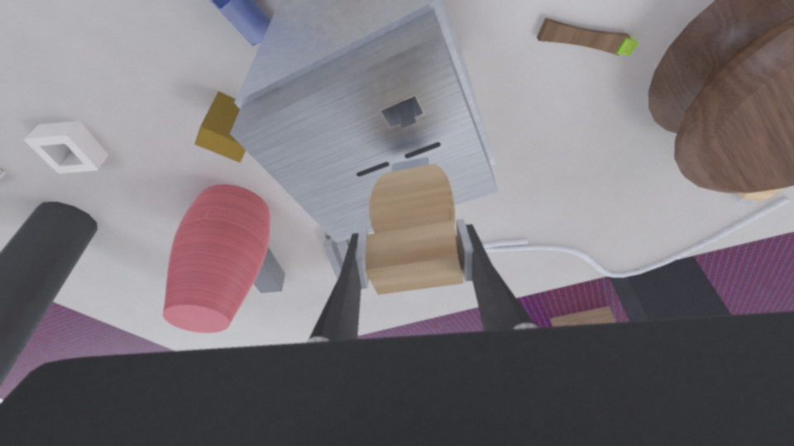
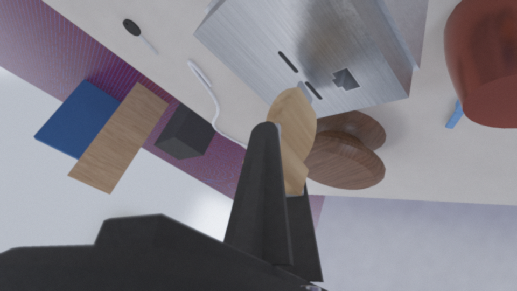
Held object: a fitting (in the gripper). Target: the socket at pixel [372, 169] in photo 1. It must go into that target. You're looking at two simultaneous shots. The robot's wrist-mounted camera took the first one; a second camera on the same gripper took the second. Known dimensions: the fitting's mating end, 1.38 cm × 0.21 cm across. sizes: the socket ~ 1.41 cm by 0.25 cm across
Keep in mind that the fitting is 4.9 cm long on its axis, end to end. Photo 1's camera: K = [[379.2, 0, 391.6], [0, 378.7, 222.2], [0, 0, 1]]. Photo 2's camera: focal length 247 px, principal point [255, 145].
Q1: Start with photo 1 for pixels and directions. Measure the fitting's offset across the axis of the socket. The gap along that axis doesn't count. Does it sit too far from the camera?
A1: No.
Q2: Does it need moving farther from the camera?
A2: Yes.
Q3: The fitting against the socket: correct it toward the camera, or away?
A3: away
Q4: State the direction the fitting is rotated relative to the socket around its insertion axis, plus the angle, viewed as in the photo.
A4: clockwise, 10.8°
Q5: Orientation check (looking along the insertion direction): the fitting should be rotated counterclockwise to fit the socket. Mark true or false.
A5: True
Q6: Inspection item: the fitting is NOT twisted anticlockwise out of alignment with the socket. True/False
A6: True
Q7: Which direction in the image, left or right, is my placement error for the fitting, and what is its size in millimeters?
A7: Right, 14.0 mm
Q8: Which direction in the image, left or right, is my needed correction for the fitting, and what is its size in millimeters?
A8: Left, 14.0 mm
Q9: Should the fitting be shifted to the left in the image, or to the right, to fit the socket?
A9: It should be shifted to the left.
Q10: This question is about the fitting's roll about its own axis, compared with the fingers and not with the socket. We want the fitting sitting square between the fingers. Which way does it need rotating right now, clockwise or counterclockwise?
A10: It needs rotating clockwise, by 9.5°.
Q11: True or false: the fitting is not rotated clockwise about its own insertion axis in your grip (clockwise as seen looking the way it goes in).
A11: True
